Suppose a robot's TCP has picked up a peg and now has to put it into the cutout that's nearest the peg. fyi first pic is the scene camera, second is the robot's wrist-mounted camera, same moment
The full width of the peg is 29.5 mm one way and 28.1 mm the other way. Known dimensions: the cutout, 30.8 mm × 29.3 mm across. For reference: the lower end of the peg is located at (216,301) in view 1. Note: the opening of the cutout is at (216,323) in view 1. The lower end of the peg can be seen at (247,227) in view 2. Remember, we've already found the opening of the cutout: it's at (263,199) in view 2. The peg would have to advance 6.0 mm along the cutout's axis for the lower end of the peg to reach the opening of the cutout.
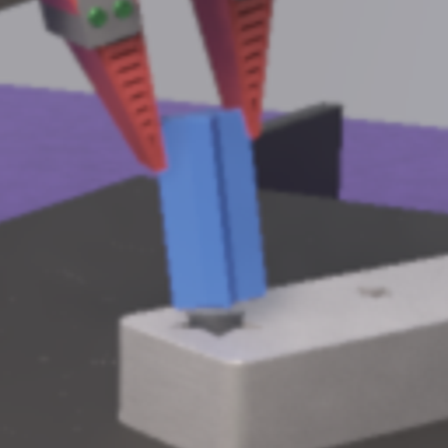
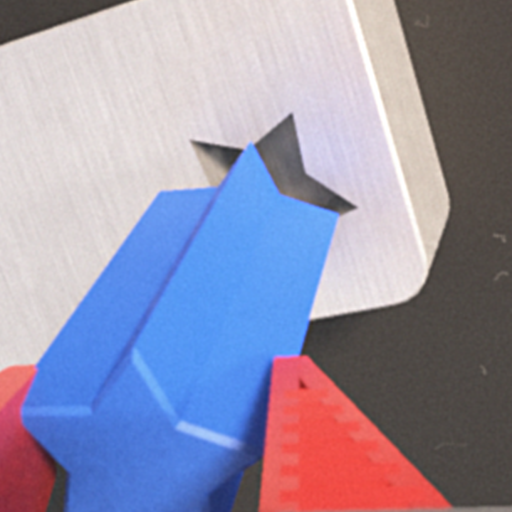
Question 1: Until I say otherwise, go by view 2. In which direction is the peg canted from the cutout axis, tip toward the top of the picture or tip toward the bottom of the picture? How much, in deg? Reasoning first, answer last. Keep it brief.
Tip at (247,227)
50 mm back along its center line: (158,417)
If it were straight, that would be at (115,371)
The difference has a component of 42.1 px toward the bottom of the picture
At about 7.57 px/mm, that's 42.1 / 7.57 = 5.6 mm
Its back end leans asin(5.6 / 50) = 6° that way, so its tip points toward the top of the picture
Answer: up, 6 degrees
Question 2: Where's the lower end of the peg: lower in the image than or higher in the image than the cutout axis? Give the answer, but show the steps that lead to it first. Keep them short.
Tip at (247,227), cutout at (263,199)
Gap along the axis ≈ 6.0 mm
Pushed straight in, it lands at (258,215)
Its miss has a component of 16.3 px toward the bottom of the picture
Scale that way ≈ 5.59 px/mm
Offset = 16.3 / 5.59 = 2.9 mm
Answer: lower
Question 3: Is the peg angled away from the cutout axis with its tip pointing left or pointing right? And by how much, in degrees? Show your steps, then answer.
Tip at (247,227)
50 mm back along its center line: (158,417)
If it were straight, that would be at (115,371)
The difference has a component of 39.4 px right
At about 8.02 px/mm, that's 39.4 / 8.02 = 4.9 mm
Its back end leans asin(4.9 / 50) = 6° that way, so its tip points left
Answer: left, 6 degrees
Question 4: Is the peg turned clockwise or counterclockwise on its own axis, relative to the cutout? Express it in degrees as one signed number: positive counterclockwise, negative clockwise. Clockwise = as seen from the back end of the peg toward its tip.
+13
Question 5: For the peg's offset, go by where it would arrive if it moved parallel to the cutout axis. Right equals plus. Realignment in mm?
0.9 mm
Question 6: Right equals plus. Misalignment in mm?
-0.9 mm
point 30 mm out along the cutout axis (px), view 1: (218,229)
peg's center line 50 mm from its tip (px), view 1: (199,143)
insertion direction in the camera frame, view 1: [0.01, 0.95, 0.30]
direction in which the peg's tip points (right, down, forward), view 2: [0.19, -0.43, 0.88]
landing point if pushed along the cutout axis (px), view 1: (216,320)
